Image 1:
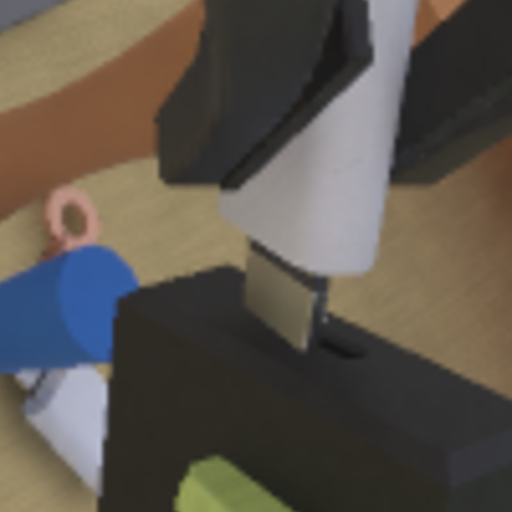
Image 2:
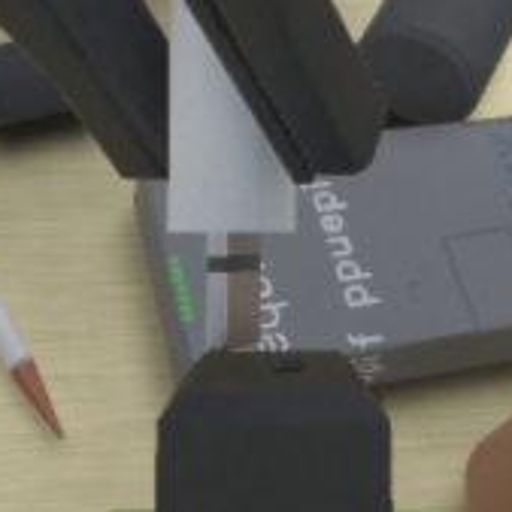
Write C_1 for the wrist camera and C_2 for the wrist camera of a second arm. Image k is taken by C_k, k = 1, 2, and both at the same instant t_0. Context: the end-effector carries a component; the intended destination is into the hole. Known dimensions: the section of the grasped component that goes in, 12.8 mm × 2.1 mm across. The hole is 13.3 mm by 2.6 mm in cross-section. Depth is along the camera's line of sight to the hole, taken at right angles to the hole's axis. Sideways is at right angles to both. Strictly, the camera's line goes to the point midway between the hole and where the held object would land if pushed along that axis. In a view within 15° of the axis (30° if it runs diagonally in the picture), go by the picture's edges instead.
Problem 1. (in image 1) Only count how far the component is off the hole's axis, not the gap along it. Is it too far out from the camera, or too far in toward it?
Too far in toward the camera, 4 mm.
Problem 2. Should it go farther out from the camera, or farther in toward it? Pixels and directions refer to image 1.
Farther out from the camera, 4 mm.
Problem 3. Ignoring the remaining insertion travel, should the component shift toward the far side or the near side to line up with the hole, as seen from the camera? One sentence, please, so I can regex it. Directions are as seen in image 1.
It should shift toward the far side.
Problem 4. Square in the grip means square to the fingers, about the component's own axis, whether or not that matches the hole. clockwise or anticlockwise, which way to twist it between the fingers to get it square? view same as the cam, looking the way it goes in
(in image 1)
clockwise
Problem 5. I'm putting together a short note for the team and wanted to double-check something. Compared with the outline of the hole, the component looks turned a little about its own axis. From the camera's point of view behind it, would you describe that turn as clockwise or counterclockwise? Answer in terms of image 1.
Clockwise
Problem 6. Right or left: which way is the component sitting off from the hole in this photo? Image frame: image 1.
left
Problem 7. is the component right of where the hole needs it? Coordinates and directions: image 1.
no
